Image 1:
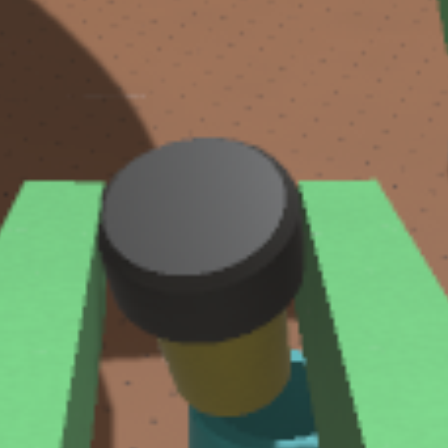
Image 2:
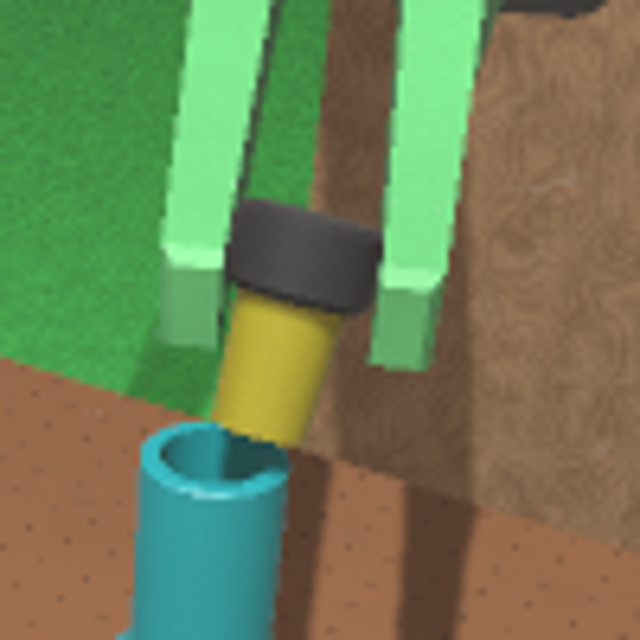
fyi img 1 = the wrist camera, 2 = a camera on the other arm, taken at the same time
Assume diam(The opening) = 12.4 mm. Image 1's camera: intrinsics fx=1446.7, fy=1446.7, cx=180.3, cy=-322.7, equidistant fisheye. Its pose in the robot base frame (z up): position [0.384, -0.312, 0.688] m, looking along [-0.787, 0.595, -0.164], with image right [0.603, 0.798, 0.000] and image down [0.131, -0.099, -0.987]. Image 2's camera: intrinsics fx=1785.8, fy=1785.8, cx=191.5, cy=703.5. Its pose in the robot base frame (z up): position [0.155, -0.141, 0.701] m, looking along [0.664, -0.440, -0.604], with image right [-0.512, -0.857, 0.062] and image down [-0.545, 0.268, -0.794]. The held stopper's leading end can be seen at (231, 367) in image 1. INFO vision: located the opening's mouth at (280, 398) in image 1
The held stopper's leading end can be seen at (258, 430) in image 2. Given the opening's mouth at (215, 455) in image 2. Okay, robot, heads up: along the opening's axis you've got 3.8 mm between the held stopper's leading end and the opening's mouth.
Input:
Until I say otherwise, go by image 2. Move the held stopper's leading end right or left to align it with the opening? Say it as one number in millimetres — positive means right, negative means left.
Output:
-5

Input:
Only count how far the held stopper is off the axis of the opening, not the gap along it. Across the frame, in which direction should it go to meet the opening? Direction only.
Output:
left

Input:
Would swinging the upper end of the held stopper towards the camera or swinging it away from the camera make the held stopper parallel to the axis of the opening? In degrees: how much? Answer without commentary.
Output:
towards, 18°

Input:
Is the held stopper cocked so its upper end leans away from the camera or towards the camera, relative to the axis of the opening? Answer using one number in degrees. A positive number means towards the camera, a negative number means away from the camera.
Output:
-18

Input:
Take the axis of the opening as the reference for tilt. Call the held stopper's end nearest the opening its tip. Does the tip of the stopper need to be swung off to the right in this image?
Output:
Yes.

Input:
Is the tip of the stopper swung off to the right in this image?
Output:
No.

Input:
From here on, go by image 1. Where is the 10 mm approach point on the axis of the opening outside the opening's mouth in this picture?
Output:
(284, 312)

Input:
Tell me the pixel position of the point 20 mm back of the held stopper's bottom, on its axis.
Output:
(200, 233)

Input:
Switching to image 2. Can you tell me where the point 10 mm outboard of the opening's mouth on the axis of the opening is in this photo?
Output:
(221, 375)

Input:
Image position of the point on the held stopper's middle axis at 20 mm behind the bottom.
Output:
(306, 250)

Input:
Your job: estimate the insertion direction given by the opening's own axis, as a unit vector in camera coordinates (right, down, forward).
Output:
[-0.06, 0.79, 0.60]

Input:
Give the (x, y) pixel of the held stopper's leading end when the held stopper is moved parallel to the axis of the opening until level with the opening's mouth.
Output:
(255, 460)

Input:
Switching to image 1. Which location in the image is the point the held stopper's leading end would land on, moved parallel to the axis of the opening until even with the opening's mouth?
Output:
(231, 399)

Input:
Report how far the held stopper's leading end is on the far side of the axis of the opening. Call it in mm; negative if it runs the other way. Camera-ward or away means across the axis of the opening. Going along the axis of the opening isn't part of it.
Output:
0
